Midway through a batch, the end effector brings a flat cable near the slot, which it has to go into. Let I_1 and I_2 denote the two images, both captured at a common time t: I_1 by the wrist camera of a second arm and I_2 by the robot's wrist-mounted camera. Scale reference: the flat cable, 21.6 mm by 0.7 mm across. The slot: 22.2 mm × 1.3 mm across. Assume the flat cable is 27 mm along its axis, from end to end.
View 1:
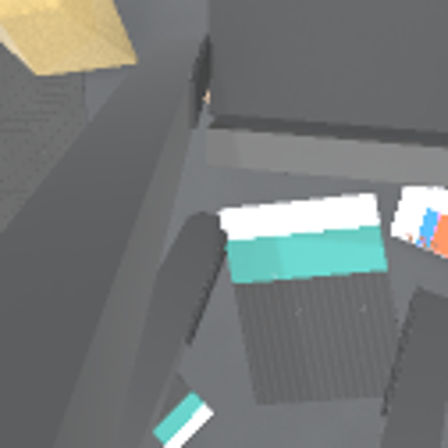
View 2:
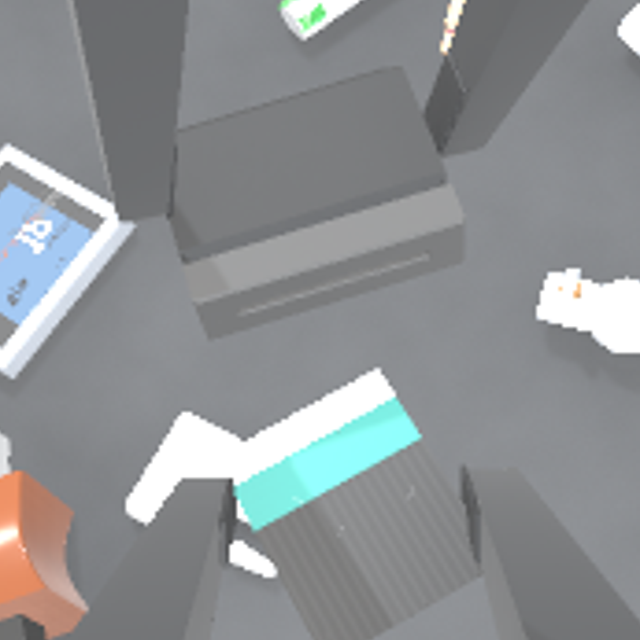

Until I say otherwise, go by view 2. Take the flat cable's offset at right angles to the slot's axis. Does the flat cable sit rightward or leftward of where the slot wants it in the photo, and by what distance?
Leftward, 9 mm
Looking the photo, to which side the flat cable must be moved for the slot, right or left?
Right
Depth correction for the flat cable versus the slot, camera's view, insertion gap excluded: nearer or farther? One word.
nearer
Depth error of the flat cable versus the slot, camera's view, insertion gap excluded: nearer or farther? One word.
farther
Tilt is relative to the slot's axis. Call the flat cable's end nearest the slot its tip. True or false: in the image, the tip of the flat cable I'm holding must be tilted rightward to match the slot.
True
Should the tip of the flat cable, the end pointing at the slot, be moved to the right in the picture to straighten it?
Yes
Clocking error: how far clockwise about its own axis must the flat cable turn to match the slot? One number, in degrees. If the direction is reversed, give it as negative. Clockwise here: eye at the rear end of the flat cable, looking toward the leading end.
2
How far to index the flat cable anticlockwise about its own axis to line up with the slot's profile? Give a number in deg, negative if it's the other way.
-2
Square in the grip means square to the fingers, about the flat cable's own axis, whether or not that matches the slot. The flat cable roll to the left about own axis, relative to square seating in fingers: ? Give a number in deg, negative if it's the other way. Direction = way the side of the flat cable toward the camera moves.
6
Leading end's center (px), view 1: (295, 202)
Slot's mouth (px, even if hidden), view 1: (341, 165)
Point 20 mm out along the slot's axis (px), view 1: (338, 323)
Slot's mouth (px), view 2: (334, 283)
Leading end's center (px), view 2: (297, 414)
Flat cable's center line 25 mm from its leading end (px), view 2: (406, 599)
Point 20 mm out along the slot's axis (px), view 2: (389, 442)
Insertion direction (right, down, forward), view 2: [-0.28, -0.85, 0.45]
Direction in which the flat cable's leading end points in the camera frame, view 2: [-0.47, -0.76, 0.45]
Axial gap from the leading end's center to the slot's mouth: 0.009 m
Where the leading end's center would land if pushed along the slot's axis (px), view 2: (275, 344)
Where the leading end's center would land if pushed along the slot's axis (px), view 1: (296, 132)
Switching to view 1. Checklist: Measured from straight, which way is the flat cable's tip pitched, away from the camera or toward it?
The tip is pitched 4° away from the camera.
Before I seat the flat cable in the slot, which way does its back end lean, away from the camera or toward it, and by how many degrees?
Toward the camera, by 4 degrees.
